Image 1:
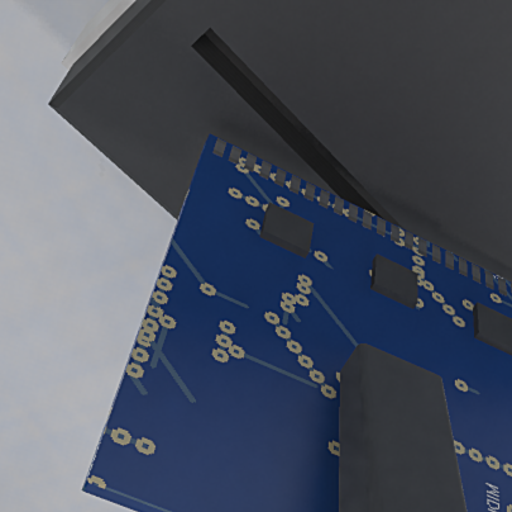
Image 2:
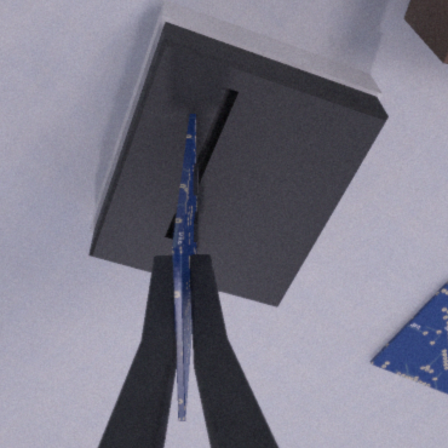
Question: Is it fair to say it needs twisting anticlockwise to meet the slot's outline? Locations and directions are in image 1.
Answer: No

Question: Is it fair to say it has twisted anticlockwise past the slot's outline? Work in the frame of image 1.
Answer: Yes

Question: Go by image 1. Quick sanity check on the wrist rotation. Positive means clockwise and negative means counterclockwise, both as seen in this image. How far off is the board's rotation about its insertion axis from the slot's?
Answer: -20.6°

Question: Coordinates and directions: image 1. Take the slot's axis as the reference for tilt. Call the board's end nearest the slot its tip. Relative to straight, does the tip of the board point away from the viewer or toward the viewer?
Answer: toward

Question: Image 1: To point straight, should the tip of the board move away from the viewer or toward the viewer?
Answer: away

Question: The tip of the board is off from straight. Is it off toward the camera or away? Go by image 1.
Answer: toward

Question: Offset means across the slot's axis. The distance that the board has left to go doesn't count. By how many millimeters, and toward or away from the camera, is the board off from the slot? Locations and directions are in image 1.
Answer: 4.2 mm away from the camera.

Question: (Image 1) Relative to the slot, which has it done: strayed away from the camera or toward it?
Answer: away

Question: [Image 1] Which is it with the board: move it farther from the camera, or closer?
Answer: Move it closer to the camera, 4.2 mm.

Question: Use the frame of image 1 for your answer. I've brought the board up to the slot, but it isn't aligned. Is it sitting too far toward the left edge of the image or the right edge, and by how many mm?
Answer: The right edge, 4.8 mm

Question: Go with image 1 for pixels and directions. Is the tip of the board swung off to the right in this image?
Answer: Yes.
